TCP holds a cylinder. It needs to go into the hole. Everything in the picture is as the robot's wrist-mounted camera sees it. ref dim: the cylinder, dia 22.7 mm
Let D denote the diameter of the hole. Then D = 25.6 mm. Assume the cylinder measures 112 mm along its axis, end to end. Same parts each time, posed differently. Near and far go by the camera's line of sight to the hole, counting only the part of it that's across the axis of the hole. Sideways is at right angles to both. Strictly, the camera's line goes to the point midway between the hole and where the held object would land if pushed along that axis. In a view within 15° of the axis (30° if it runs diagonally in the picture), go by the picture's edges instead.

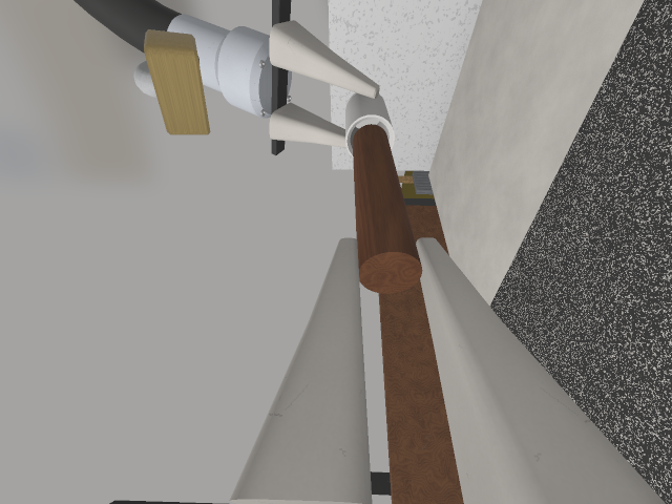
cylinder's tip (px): (370, 142)
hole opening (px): (369, 140)
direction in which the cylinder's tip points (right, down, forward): [0.02, -0.70, 0.71]
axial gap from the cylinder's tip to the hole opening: 2.4 mm

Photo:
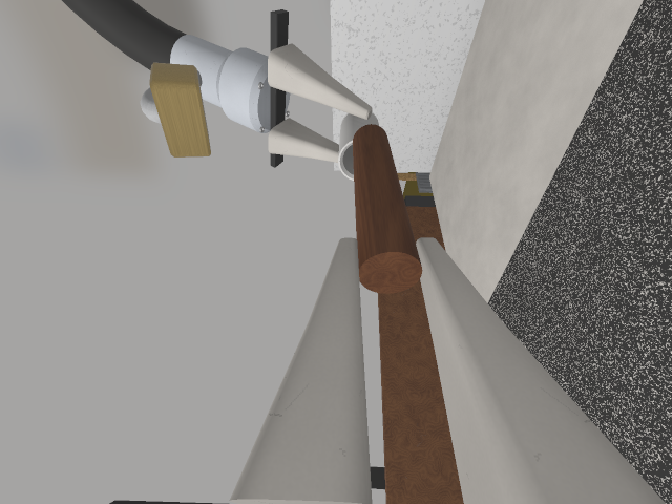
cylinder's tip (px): (370, 142)
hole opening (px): (361, 161)
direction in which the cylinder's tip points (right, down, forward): [0.02, -0.70, 0.71]
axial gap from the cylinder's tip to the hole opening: 2.6 mm

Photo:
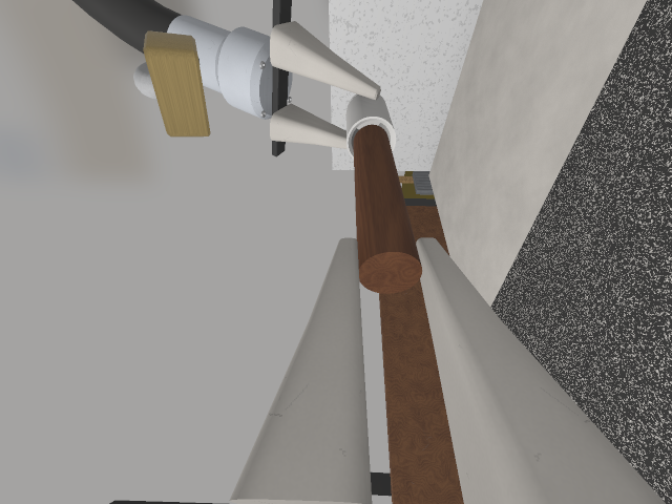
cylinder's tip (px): (370, 142)
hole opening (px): (371, 142)
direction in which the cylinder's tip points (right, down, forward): [0.03, -0.70, 0.71]
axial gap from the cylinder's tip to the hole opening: 0.6 mm

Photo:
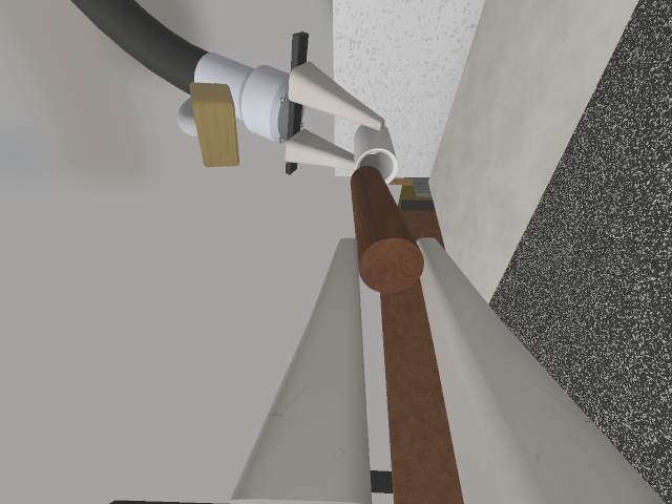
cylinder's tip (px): (366, 182)
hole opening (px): (376, 169)
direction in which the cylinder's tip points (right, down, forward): [0.02, -0.48, 0.88]
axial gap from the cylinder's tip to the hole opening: 18.7 mm

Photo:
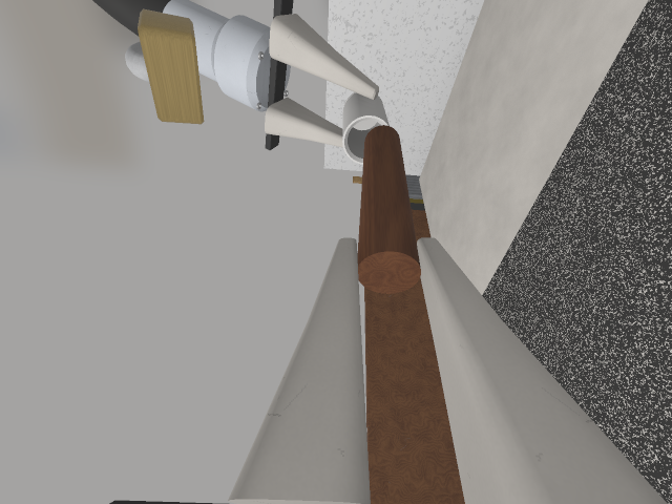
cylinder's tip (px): (382, 143)
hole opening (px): (367, 141)
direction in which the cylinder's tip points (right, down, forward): [0.10, -0.69, 0.71]
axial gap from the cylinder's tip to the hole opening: 1.0 mm

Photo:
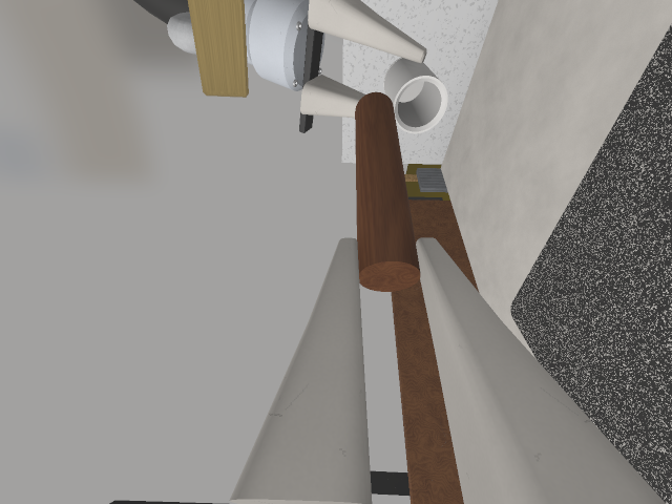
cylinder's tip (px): (374, 111)
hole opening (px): (419, 106)
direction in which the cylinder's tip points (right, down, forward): [0.03, -0.82, 0.56]
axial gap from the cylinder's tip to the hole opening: 3.6 mm

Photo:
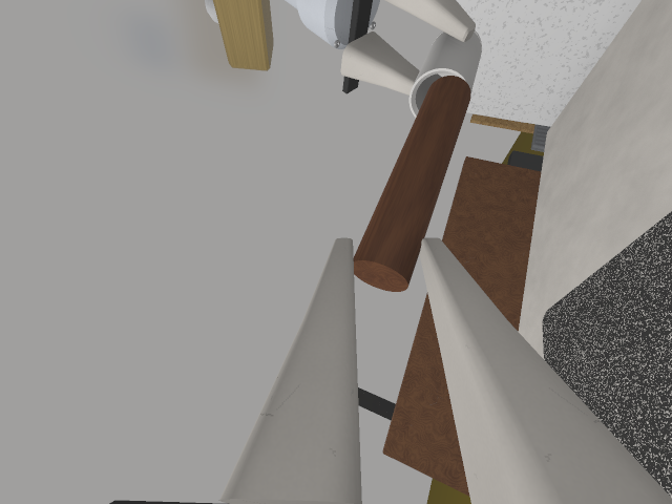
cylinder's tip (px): (448, 97)
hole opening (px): (438, 100)
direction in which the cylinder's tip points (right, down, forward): [0.40, -0.82, 0.41]
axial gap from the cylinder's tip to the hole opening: 1.5 mm

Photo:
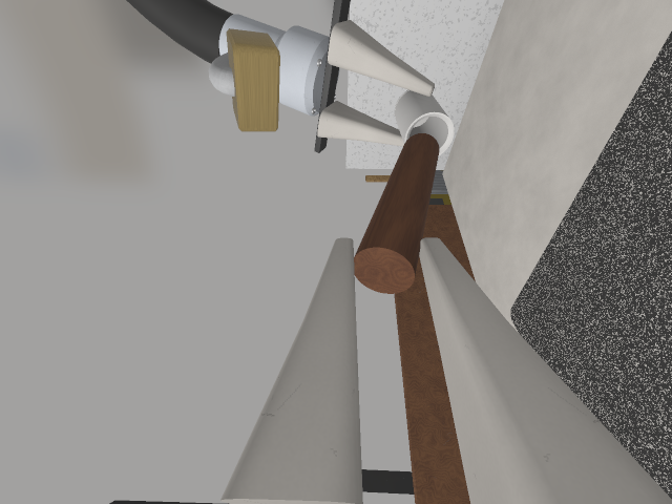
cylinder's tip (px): (420, 151)
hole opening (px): (429, 137)
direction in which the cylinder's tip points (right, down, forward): [0.33, -0.64, 0.70]
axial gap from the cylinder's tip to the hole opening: 13.9 mm
